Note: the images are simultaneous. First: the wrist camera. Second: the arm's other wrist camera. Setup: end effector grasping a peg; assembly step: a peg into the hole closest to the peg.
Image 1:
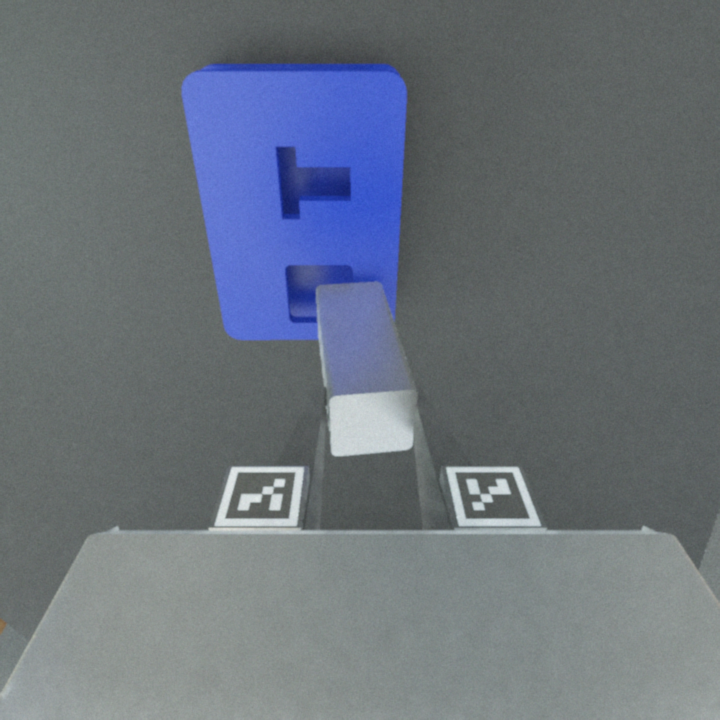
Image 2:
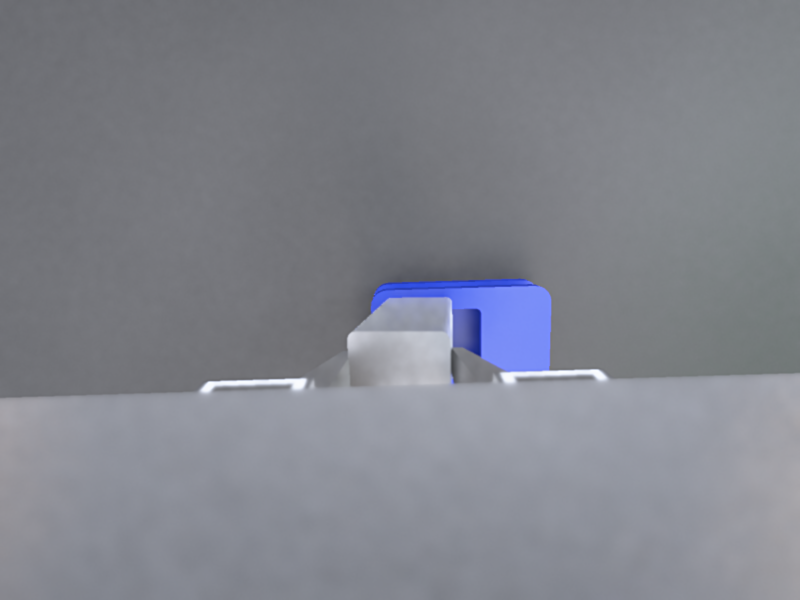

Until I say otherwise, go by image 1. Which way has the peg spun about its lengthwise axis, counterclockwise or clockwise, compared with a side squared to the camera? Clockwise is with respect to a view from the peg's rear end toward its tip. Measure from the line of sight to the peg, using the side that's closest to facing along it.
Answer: clockwise
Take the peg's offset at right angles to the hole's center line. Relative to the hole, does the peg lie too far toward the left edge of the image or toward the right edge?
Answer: It lies too far toward the right edge.
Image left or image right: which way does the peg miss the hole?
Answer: Image right
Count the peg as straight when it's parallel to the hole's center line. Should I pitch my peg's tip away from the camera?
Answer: Yes.
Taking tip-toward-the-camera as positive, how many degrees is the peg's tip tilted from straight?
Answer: 2 degrees
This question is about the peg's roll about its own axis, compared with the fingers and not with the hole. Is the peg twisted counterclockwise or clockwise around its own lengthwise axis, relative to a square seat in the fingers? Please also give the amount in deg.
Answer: 0 degrees
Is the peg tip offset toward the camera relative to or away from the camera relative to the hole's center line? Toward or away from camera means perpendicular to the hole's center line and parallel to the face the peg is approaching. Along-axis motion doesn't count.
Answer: away
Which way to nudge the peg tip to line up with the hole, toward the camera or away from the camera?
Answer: toward
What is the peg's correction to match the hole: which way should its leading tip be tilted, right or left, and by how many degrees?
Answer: Right, 7 degrees
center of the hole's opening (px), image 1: (320, 295)
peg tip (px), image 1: (349, 311)
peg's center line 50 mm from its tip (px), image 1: (367, 398)
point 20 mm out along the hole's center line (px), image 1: (317, 322)
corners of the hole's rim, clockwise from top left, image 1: (284, 264), (352, 264), (353, 323), (289, 323)
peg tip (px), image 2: (419, 330)
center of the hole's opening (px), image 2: (448, 341)
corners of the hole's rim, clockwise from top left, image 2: (414, 310), (481, 308), (481, 372), (416, 373)
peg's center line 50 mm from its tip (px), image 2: (404, 368)
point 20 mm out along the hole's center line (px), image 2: (454, 356)
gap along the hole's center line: 3.0 mm
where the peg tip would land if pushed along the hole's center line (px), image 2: (418, 328)
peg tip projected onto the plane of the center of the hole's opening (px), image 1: (349, 307)
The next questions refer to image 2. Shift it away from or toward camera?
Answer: Away
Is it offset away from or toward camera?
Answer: Toward
